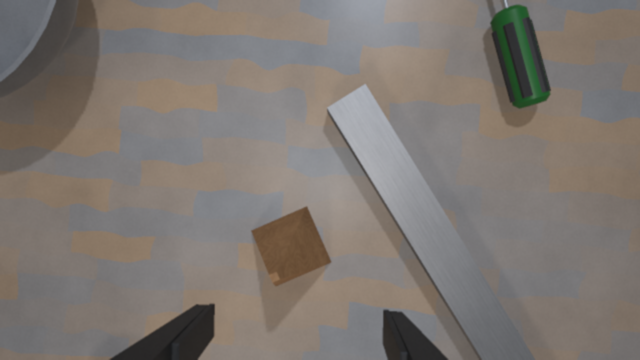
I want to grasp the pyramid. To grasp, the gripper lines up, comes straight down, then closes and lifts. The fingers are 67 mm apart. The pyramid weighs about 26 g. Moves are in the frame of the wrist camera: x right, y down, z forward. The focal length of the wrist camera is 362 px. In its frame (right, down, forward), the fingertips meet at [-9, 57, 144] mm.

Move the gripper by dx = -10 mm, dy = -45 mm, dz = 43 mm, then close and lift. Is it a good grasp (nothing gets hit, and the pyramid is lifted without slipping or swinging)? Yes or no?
No
